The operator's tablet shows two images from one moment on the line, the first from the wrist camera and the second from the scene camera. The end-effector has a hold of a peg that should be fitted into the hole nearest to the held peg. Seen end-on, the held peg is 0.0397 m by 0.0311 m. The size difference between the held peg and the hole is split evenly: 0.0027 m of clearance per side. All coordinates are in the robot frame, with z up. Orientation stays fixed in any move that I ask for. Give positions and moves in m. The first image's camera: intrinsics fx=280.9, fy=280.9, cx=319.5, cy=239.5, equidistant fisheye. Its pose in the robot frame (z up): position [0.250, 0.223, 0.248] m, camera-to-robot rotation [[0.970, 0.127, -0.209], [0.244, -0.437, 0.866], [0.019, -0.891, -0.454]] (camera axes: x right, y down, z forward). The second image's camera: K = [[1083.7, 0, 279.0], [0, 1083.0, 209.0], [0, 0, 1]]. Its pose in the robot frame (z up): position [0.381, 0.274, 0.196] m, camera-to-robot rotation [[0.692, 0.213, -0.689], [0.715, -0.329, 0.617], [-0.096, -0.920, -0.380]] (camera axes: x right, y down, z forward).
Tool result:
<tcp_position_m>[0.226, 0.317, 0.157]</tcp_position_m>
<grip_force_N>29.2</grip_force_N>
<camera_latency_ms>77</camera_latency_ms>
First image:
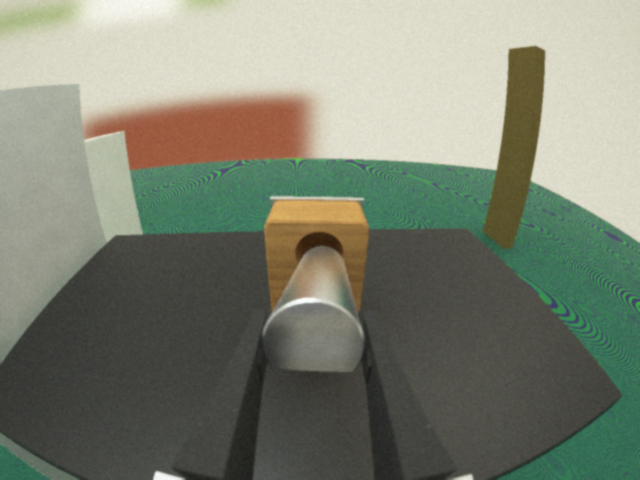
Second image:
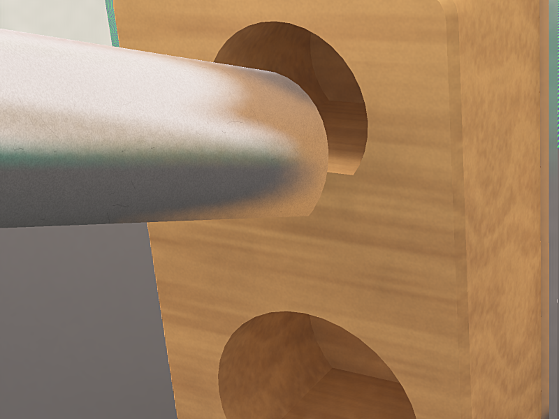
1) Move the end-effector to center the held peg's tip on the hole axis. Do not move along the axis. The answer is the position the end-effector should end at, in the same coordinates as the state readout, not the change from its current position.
[0.224, 0.316, 0.162]
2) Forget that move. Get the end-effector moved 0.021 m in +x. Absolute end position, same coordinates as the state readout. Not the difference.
[0.247, 0.317, 0.157]
